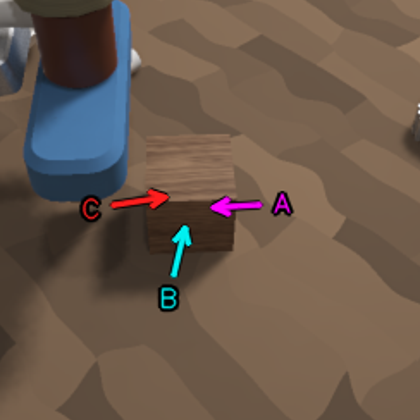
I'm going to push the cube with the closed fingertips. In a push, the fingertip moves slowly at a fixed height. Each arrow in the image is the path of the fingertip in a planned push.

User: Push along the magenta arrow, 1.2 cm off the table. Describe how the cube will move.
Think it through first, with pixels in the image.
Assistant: The push goes from (259, 204) to (214, 207).
In the image, it goes mostly left.
The center of mass is at (189, 194). Projected to the push's height, it's at (190, 208).
The push's line passes through the center of mass.
Pushing left, through the center of mass, slides it with almost no turn.
Answer: It slides along with almost no turn.
